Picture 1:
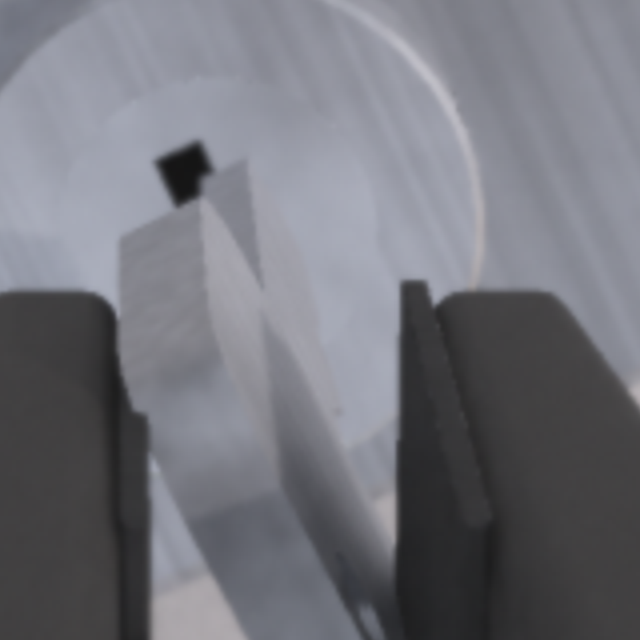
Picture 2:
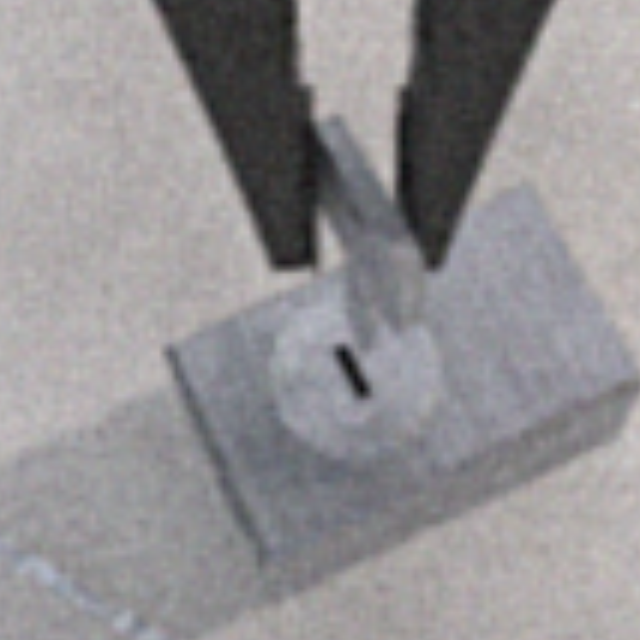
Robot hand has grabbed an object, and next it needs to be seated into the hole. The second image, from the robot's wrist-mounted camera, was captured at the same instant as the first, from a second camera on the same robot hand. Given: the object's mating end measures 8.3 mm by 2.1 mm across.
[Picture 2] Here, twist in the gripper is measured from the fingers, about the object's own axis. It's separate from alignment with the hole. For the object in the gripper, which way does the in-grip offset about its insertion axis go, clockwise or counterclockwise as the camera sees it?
counterclockwise
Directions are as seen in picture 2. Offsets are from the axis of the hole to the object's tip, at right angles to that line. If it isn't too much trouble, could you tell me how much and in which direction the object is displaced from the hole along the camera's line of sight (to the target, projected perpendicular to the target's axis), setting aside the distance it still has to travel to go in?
1.8 mm away from the camera
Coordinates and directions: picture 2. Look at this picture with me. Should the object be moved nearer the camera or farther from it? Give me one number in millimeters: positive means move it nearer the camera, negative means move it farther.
+1.8 mm
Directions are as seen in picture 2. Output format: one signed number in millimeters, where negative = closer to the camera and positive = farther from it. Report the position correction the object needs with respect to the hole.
-1.8
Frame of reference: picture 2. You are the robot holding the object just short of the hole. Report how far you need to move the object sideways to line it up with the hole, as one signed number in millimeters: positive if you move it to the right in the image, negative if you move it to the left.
-1.9 mm
